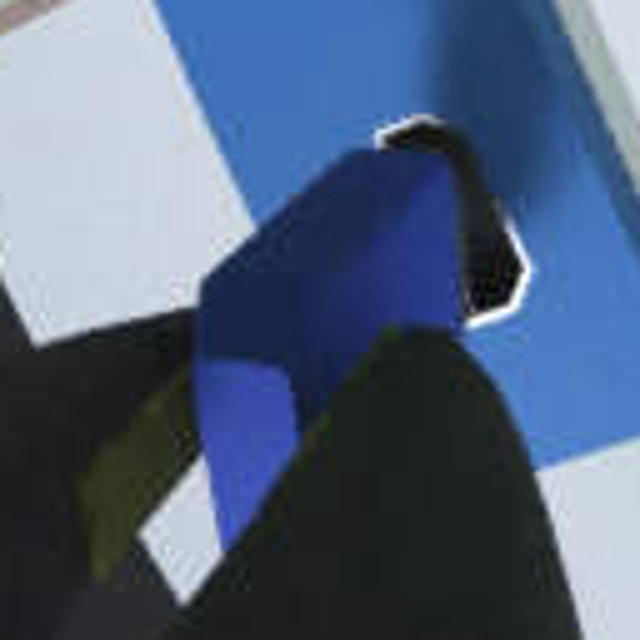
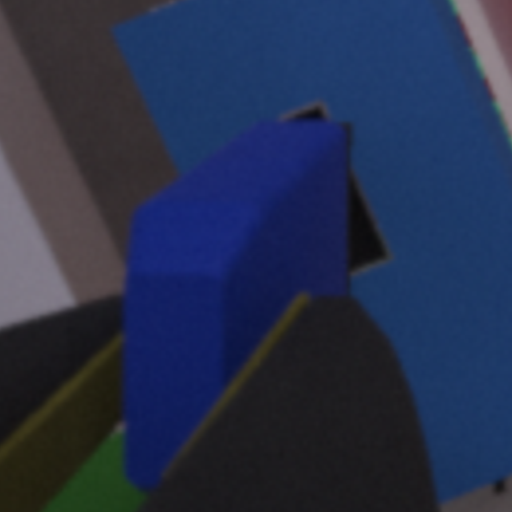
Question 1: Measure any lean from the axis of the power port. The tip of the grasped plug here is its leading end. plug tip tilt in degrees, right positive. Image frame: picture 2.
-1.9

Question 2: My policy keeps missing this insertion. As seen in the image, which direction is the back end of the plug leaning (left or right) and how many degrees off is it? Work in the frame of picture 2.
Right, 1.9 degrees

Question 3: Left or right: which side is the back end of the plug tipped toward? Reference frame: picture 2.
Right

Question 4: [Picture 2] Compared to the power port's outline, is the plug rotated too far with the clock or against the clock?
with

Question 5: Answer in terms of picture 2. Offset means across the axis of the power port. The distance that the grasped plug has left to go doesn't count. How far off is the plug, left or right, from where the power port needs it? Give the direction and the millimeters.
1.4 mm right

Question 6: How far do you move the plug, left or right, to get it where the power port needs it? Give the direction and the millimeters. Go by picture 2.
1.4 mm left
